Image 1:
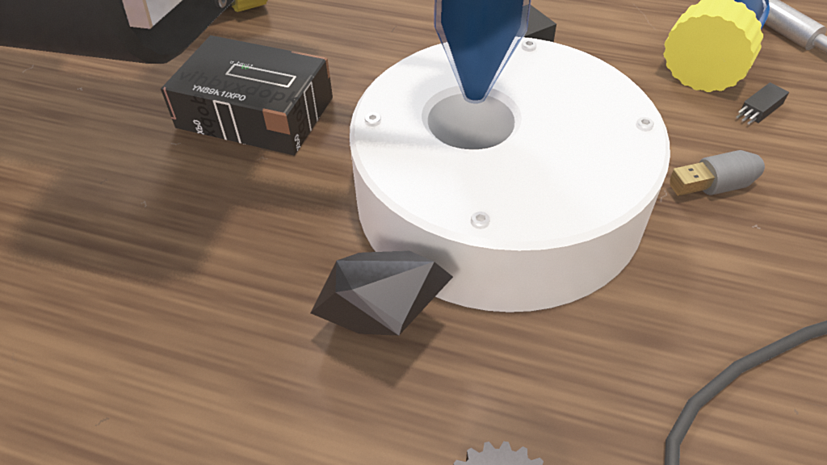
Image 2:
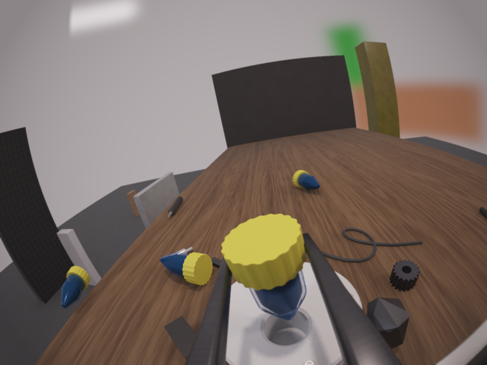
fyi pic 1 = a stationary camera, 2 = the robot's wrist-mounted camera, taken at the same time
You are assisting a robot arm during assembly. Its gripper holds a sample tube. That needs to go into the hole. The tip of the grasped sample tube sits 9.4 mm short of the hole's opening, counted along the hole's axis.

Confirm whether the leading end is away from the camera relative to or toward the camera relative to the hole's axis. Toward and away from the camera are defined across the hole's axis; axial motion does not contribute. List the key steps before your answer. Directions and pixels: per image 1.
Image 1: leading end at (474, 97), hole at (471, 115)
Image 2: leading end at (288, 315), hole at (286, 324)
Let g be the gap along the axis, d the offset away from image 1's camera, and s the offset to the right in image 1
s ≈ 0.7 mm
In image 1 it looks 5.7 mm out along the axis: 0.77 g + 0.64 d = 5.7
In image 2 it looks 2.4 mm across the axis (right is positive): -0.99 d - 0.14 s = 2.4
Solving: g = 9.5 mm, d = -2.5 mm
=> toward
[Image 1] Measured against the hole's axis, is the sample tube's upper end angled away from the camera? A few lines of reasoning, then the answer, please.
If it were straight, the sample tube would be seen about 52° from end-on
It's seen about 59° from end-on
Its upper end leans 59 - 52 = 7° away from the camera, so its leading end points toward the camera
=> yes
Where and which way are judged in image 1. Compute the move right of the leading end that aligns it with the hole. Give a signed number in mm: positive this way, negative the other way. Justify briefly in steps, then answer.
Leading end at (474, 97), hole at (471, 115)
Gap along the axis ≈ 9.4 mm
Pushed straight in, it lands at (473, 120)
Its miss has a component of 2.0 px right
Scale that way ≈ 3.02 px/mm
Offset = 2.0 / 3.02 = 0.7 mm
=> -0.7
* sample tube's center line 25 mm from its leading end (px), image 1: (480, 24)
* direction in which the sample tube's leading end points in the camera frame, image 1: [-0.01, 0.73, 0.68]
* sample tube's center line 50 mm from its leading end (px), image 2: (268, 260)
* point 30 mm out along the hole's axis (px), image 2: (282, 298)
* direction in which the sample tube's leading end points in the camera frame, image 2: [0.32, 0.90, 0.30]
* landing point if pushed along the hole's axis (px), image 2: (289, 323)
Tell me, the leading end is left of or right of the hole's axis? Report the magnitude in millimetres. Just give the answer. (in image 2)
right, 2.4 mm
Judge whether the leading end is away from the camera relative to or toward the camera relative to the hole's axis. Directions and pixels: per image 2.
away
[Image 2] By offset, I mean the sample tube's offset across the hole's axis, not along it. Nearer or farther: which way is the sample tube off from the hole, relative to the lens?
Farther
